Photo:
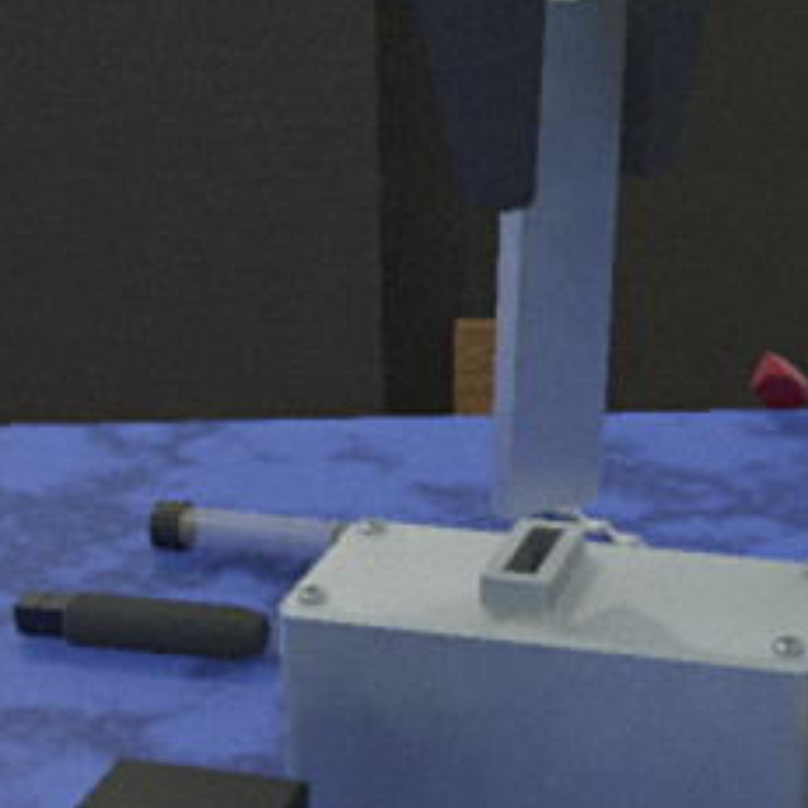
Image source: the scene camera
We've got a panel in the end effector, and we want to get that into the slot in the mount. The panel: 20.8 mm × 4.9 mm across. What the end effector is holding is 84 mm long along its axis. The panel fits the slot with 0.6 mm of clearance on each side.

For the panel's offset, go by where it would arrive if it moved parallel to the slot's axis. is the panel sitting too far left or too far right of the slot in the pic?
too far right

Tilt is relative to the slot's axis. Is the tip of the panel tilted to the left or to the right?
The tip is tilted to the left.

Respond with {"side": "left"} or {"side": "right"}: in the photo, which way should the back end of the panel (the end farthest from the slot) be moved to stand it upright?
{"side": "left"}

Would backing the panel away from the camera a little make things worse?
No

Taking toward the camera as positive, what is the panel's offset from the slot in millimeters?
3.1 mm

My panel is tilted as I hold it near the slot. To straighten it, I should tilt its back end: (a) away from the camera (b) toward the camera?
b

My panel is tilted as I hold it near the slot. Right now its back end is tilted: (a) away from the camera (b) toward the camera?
a
